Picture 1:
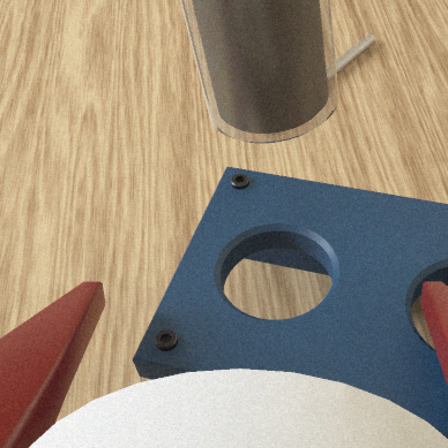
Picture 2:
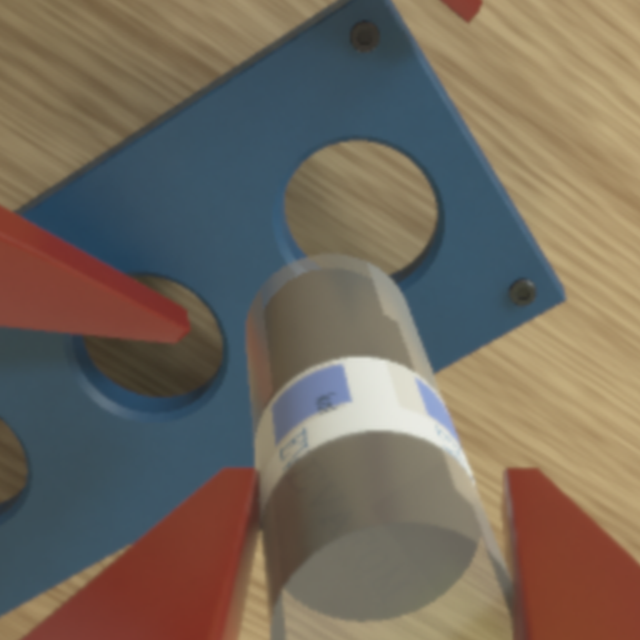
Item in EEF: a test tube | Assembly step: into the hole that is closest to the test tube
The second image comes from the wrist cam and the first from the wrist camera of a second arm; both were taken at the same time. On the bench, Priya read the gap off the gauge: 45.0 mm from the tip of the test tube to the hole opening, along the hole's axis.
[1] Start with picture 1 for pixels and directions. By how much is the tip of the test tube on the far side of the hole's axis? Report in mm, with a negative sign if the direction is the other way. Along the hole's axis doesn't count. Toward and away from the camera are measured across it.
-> -1.4
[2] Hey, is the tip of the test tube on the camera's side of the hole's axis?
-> Yes
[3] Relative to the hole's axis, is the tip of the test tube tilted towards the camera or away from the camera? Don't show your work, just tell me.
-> Towards
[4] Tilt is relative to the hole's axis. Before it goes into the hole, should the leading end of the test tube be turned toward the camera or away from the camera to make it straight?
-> away
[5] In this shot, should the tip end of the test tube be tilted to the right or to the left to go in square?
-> It should be tilted to the left.
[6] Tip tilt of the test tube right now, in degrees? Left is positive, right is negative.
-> -5°
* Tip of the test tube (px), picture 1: (274, 109)
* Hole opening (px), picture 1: (276, 269)
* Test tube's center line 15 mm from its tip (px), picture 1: (260, 23)
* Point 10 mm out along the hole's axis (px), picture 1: (274, 240)
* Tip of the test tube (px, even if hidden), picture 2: (328, 330)
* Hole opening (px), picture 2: (358, 221)
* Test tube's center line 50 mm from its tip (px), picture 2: (371, 520)
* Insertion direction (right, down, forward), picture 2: [0.00, -0.46, 0.89]
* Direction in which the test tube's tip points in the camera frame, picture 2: [-0.15, -0.46, 0.88]
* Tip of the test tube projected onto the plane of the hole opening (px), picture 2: (346, 223)
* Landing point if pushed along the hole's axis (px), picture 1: (284, 273)
